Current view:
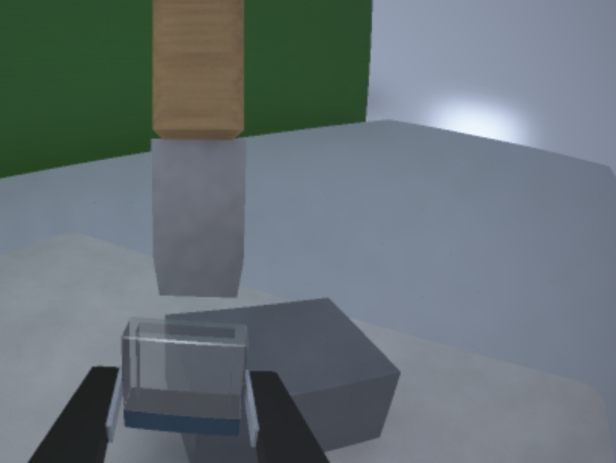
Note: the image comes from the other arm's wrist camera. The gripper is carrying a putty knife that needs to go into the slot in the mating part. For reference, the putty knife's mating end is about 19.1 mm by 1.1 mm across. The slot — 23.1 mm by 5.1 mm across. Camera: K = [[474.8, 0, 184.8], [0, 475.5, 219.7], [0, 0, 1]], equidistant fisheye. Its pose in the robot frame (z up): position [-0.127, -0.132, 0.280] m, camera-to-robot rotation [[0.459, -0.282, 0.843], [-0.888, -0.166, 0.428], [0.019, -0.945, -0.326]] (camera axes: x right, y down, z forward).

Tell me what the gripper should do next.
Move the putty knife 2 mm left and 5 mm away from the camera. Then slide it straight in.
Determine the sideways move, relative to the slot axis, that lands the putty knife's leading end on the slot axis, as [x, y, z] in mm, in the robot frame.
[3.4, 4.3, -0.4]
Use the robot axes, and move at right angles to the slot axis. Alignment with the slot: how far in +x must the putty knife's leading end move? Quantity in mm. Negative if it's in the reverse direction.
3
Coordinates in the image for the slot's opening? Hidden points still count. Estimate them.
(185, 330)
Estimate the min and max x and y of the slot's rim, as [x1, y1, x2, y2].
[135, 322, 235, 338]
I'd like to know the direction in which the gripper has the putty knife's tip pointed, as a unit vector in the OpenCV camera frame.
[0.00, 0.98, 0.21]
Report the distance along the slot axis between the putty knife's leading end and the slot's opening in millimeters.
11 mm
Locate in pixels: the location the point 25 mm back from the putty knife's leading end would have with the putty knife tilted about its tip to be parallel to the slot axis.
(202, 181)
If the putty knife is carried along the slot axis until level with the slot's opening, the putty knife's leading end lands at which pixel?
(196, 341)
